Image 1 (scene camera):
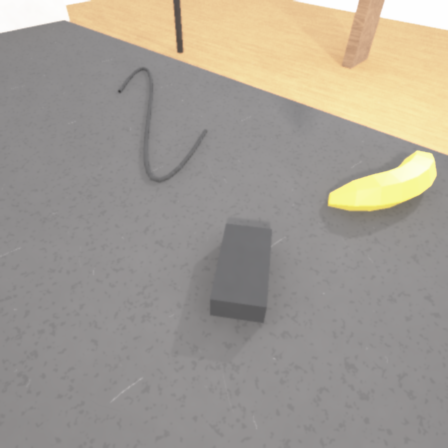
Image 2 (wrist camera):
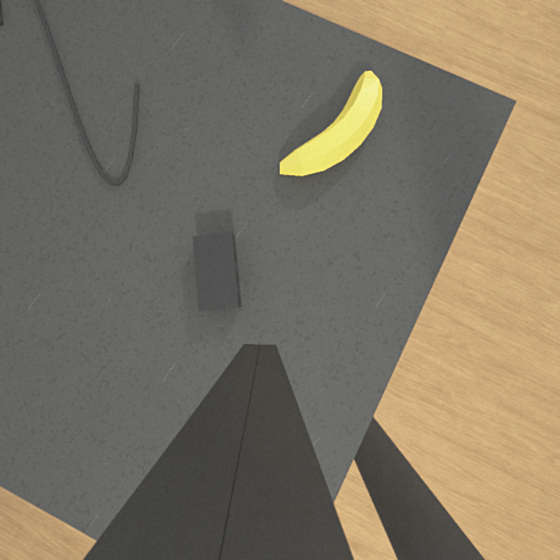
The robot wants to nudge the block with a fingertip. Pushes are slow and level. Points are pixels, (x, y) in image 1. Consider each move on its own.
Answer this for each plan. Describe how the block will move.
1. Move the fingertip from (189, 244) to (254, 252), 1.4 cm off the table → It slides, and turns clockwise by about 30° (seen from above).
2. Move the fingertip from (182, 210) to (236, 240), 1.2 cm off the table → It slides, and turns clockwise by about 20° (seen from above).
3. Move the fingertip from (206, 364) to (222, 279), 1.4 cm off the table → It slides, and turns clockwise by about 15° (seen from above).
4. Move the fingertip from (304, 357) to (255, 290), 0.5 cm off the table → It slides, and turns clockwise by about 25° (seen from above).
